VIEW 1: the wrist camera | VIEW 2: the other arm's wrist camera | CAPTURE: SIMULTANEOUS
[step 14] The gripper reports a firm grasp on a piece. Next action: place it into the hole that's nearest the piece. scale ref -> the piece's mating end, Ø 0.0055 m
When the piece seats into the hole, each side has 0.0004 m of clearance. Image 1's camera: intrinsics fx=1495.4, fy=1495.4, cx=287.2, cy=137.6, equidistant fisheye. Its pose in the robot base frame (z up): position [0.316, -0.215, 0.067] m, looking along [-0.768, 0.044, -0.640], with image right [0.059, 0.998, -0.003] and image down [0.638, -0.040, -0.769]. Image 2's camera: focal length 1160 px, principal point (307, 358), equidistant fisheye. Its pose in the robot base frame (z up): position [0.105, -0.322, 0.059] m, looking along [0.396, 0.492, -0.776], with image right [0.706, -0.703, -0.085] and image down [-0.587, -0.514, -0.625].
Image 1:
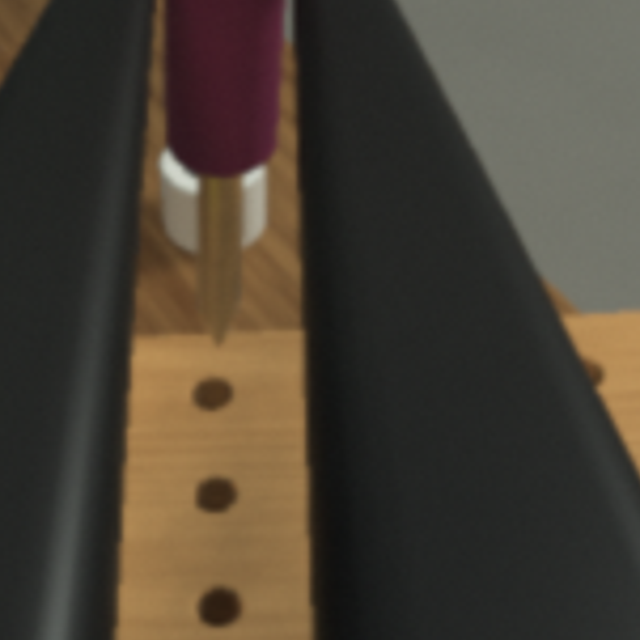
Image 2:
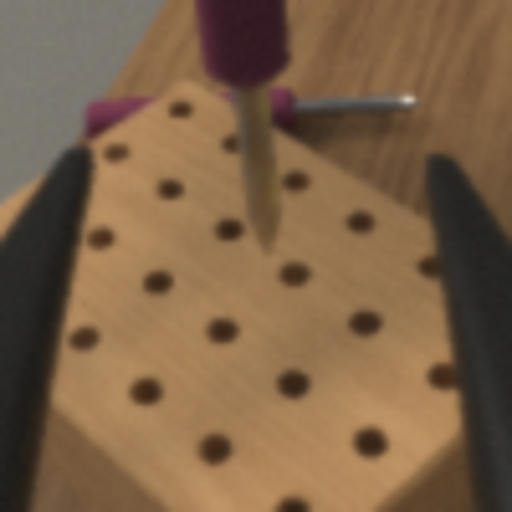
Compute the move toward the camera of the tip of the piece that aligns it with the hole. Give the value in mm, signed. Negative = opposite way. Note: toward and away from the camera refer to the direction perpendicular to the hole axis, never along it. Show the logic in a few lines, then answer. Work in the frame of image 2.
Image 2: bottom at (268, 255), hole at (294, 383)
Image 1: bottom at (217, 344), hole at (214, 494)
Let g be the gap along the axis, d the offset away from image 2's camera, and s the offset to the right in image 2
s ≈ -0.9 mm
In image 2 it looks 21.3 mm out along the axis: 0.62 g + 0.79 d = 21.3
In image 1 it looks 19.3 mm out along the axis: 0.6 g - 0.5 d - 0.62 s = 19.3
Solving: g = 32.5 mm, d = 1.5 mm
So: 1.5
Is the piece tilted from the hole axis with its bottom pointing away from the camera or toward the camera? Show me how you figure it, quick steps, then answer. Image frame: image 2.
If it were straight, the piece would be seen about 44° from end-on
It's seen about 49° from end-on
Its tail end leans 49 - 44 = 5° away from the camera, so its bottom points toward the camera
So: toward
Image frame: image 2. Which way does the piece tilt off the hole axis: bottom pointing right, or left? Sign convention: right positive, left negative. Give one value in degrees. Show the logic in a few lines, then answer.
Bottom at (268, 255)
30 mm back along its center line: (251, 103)
If it were straight, that would be at (246, 113)
The difference has a component of 6.5 px right
At about 6.86 px/mm, that's 6.5 / 6.86 = 0.9 mm
Its tail end leans asin(0.9 / 30) = 2° that way, so its bottom points left
So: -2
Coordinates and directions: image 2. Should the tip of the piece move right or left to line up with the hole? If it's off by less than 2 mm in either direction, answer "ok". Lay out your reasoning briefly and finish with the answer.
Bottom at (268, 255), hole at (294, 383)
Gap along the axis ≈ 32.6 mm
Pushed straight in, it lands at (288, 378)
Its miss has a component of 4.9 px left
Scale that way ≈ 5.43 px/mm
Offset = 4.9 / 5.43 = 0.9 mm
So: ok
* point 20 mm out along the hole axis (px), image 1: (208, 406)
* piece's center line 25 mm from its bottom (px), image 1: (220, 212)
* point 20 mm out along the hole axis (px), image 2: (283, 312)
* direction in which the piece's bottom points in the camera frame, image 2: [0.06, 0.69, 0.72]
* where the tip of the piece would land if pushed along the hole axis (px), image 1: (226, 494)
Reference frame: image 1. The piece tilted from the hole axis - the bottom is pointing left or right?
left
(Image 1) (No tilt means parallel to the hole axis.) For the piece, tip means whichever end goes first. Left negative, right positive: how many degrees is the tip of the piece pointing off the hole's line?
-2°
